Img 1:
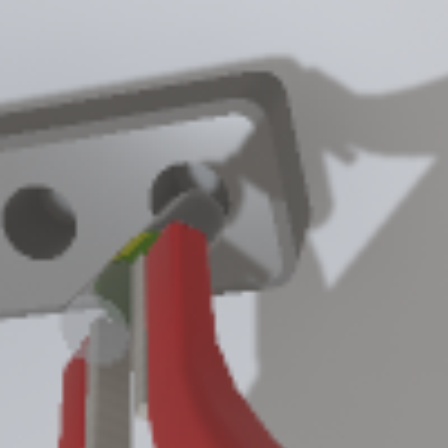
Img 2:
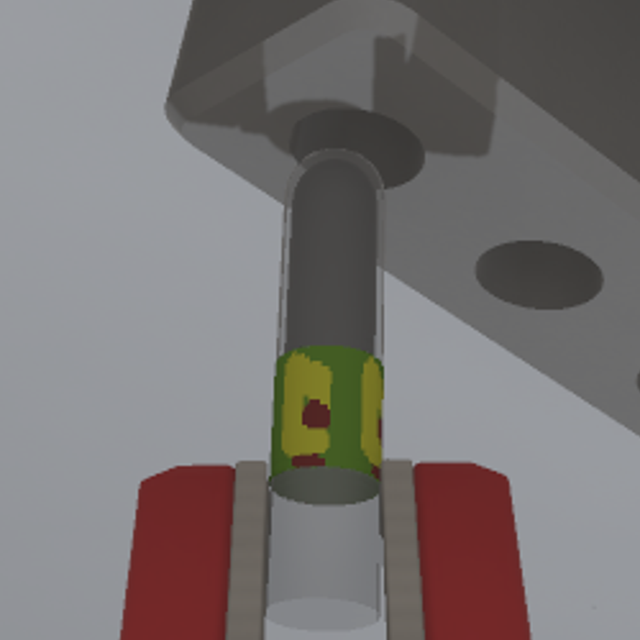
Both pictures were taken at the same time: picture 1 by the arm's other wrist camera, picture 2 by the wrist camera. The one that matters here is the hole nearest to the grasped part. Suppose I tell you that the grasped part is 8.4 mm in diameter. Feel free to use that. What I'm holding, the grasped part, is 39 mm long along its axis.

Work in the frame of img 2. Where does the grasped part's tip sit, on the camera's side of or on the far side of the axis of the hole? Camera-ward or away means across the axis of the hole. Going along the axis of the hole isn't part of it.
Camera's side
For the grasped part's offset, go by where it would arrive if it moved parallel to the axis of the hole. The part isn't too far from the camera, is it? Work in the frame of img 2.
No, it isn't.
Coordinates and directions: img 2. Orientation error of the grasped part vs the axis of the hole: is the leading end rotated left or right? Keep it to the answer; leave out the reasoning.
Left
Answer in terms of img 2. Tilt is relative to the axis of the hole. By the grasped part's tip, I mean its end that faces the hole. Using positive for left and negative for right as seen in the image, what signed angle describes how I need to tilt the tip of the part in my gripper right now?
-7.4°
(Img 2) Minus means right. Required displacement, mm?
-2 mm
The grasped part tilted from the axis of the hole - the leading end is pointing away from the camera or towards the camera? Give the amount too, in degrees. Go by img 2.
Towards, 4.1°
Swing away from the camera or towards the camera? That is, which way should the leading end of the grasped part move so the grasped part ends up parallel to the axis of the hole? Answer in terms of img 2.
Away
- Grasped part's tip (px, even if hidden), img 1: [205, 210]
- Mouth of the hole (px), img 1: [189, 201]
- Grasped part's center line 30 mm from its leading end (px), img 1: [124, 297]
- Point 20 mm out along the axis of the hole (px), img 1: [158, 248]
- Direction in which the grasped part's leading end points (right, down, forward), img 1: [0.38, -0.21, 0.90]
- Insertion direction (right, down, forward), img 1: [0.25, -0.16, 0.95]
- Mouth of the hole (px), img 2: [356, 150]
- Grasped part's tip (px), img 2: [336, 155]
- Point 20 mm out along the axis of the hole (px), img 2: [320, 353]
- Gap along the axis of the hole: 3 mm
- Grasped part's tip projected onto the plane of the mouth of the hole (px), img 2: [340, 131]
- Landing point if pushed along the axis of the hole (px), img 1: [208, 205]
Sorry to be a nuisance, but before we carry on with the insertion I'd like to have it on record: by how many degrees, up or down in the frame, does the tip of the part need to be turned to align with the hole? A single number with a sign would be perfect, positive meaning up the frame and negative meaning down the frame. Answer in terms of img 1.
-3.1°
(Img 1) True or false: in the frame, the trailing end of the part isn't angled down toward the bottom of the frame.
False
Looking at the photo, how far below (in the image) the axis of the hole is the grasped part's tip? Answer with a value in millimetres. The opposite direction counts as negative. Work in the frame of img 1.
0
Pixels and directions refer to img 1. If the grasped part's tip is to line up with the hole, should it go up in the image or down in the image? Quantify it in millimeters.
0 mm
